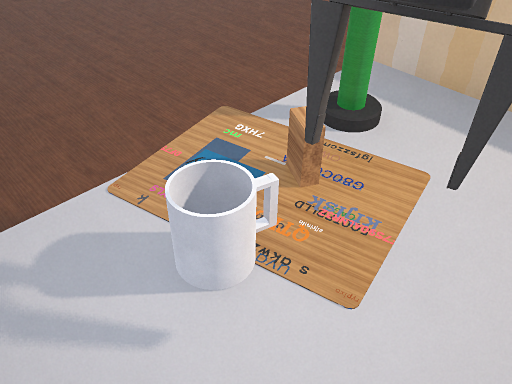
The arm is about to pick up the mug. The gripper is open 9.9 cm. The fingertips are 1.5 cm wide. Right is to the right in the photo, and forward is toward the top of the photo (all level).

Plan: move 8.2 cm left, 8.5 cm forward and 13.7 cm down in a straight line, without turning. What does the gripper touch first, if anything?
The mug
